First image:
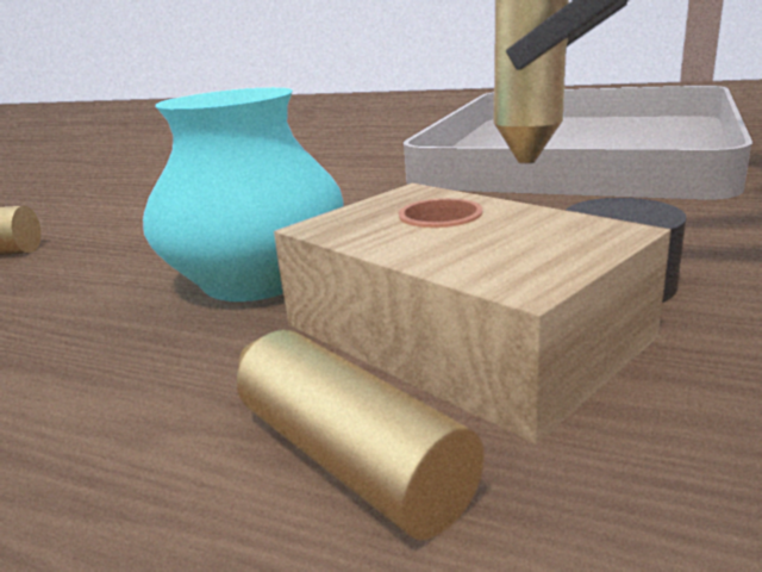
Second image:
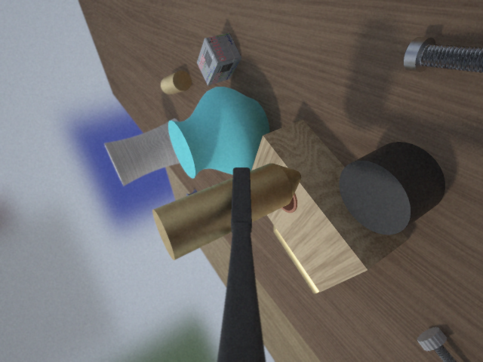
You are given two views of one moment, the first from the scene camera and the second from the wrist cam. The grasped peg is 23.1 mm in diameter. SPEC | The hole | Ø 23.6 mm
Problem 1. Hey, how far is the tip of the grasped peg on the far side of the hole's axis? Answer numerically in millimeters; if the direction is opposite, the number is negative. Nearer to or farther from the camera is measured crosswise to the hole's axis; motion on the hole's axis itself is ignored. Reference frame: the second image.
-39

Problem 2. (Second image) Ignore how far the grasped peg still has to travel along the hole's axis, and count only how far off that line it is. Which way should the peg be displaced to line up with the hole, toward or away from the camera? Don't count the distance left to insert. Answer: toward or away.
away

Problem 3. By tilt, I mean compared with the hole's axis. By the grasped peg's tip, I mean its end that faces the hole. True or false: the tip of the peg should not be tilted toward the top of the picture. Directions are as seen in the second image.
False

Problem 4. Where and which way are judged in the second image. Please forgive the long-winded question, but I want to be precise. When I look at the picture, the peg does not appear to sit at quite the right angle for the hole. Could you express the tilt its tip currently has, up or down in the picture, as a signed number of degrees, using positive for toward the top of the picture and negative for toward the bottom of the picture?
-2°

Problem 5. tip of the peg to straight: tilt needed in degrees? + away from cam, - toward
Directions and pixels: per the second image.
-3°

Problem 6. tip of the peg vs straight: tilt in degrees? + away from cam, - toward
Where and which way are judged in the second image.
+3°

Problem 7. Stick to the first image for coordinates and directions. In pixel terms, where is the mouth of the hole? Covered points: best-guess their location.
(440, 210)

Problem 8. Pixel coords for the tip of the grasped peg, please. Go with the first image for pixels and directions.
(526, 162)

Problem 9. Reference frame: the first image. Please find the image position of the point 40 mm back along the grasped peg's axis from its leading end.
(530, 39)

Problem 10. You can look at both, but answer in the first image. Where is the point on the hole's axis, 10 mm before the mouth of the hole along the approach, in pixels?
(438, 180)

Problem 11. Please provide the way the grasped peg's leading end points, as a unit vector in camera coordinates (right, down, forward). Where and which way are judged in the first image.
[0.05, 0.93, 0.36]

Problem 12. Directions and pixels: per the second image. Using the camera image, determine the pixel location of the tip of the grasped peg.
(297, 175)

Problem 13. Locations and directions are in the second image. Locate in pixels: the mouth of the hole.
(282, 194)

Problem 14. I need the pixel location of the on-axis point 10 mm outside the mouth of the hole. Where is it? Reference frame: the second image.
(270, 200)

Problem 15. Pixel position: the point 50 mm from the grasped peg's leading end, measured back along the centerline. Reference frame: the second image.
(214, 212)

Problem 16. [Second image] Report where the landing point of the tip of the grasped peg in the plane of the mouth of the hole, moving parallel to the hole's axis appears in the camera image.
(308, 170)

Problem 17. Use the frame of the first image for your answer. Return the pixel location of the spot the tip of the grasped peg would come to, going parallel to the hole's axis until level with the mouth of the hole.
(526, 184)

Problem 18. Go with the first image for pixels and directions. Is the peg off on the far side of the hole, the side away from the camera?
Yes

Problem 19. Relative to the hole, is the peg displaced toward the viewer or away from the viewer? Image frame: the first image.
Away from the viewer

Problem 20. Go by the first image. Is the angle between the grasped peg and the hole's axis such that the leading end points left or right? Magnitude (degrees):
Left, 1 degree
